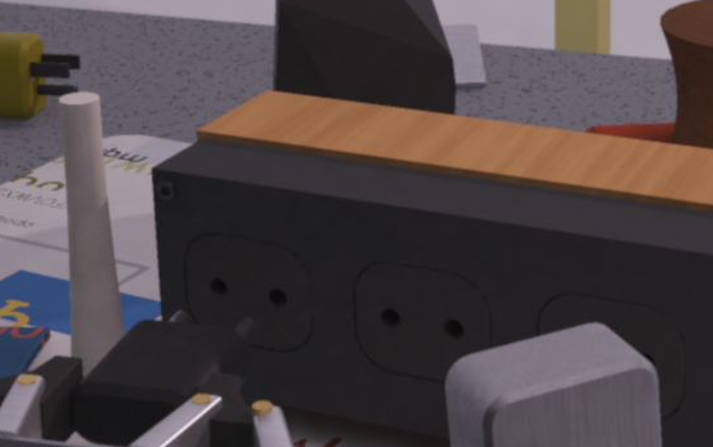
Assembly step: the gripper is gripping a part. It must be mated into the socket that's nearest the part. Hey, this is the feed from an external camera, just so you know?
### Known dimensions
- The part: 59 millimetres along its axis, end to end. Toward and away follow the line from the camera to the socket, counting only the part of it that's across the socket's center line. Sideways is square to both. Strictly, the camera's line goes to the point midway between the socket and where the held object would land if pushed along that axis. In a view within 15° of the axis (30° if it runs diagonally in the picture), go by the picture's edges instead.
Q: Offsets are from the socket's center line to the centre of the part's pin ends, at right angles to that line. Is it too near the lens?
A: No
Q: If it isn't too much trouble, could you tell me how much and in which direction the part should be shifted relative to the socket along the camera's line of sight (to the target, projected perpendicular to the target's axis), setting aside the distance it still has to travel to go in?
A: 0.9 mm toward the camera
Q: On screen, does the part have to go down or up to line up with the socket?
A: Up
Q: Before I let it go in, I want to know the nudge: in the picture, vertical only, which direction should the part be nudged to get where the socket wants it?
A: Up
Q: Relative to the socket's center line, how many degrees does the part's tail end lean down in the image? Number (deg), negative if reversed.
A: 7
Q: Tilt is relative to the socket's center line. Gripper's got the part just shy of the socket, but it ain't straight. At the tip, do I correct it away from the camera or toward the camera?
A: Toward
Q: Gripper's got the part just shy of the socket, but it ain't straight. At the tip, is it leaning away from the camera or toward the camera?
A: Away
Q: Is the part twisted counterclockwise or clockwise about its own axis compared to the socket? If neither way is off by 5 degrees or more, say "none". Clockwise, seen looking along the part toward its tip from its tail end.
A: none
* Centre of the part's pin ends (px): (215, 320)
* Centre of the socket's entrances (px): (247, 292)
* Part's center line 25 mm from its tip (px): (182, 360)
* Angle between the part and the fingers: 0 degrees
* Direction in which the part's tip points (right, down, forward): [0.20, -0.29, 0.93]
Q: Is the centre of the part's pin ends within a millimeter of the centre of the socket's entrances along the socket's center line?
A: No
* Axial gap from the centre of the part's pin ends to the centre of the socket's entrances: 16.9 mm
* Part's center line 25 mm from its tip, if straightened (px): (165, 358)
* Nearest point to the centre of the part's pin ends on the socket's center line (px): (215, 316)
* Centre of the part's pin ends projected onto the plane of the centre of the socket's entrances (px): (247, 296)
